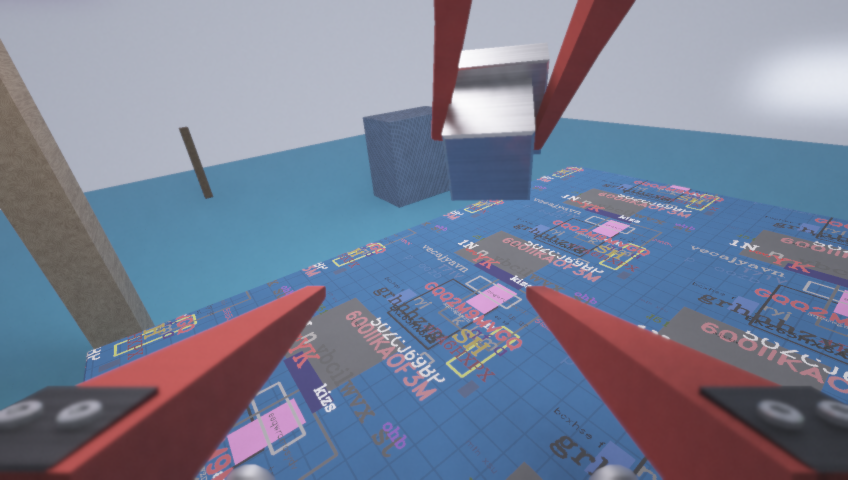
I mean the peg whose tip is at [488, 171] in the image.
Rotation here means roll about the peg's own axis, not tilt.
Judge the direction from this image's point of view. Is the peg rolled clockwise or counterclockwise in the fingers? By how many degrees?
counterclockwise, 16°
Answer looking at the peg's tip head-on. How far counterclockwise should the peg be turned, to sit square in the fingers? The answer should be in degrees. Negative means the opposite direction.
-16
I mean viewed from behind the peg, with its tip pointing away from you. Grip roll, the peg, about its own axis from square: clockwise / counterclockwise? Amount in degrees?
clockwise, 16°
